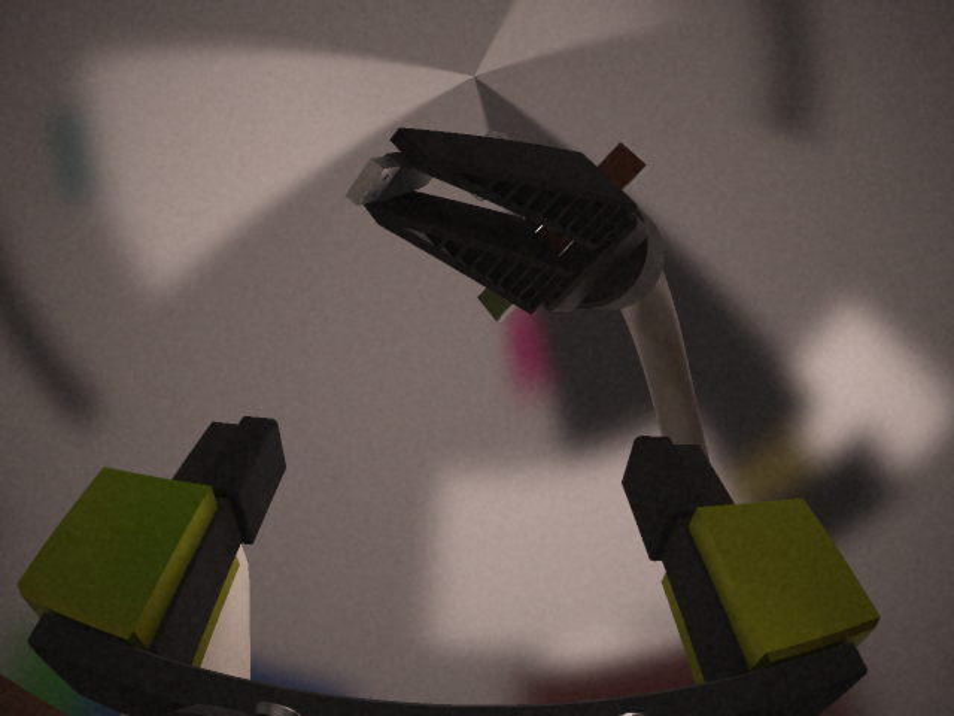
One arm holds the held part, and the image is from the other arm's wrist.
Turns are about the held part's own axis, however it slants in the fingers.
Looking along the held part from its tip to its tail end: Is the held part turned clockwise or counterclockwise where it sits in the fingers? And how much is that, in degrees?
0.0°

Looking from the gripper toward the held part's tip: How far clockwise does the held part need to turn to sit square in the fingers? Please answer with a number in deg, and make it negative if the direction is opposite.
0.0
